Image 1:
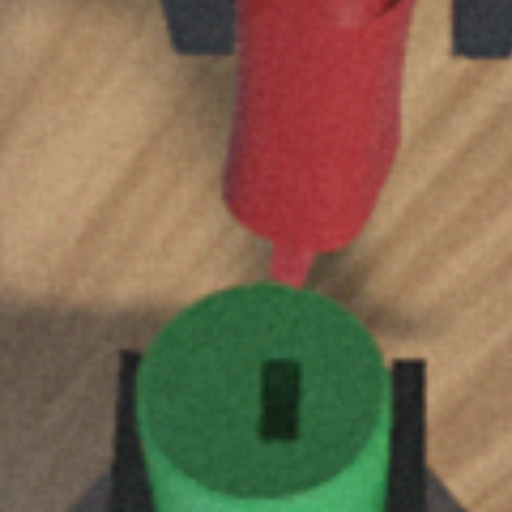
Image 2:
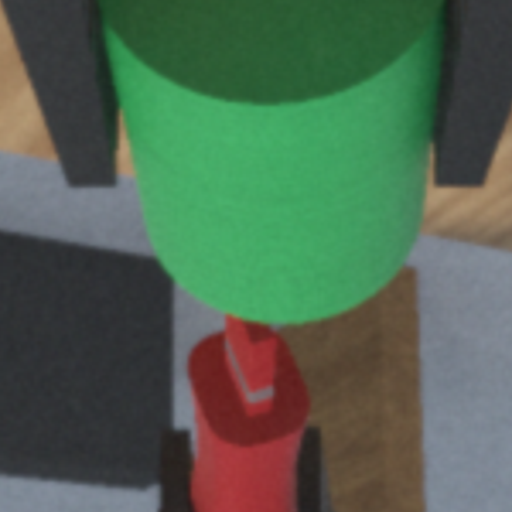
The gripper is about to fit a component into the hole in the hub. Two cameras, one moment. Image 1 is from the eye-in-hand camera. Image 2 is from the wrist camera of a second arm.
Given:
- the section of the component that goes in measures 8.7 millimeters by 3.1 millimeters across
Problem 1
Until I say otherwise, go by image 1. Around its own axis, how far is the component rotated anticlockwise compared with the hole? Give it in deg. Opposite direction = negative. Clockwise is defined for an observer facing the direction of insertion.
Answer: -21
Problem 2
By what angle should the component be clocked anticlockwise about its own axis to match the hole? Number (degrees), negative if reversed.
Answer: 21
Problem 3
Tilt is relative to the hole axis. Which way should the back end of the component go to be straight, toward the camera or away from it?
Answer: Away from the camera, by 5°.
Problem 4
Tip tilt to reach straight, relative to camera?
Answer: 5° toward the camera.
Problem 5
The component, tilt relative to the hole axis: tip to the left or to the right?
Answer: left
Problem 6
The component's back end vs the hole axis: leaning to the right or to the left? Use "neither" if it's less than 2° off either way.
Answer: right
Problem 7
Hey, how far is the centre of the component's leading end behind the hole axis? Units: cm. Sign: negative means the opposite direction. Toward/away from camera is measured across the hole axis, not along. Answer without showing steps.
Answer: 0.24
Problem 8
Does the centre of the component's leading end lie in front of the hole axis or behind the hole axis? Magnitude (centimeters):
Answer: behind, 0.24 cm
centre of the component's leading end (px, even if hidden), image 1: (301,246)
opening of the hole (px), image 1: (279,398)
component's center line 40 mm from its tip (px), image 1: (327,17)
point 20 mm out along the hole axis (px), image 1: (274,306)
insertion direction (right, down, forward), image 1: [0.02, 0.42, 0.91]
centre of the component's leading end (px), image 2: (251,311)
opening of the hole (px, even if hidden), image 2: (265,209)
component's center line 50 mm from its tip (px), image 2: (244,496)
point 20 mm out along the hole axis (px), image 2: (272,302)
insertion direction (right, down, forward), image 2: [-0.03, -0.34, -0.94]
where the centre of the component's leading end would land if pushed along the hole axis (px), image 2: (238,187)
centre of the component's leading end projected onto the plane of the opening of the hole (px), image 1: (305,377)
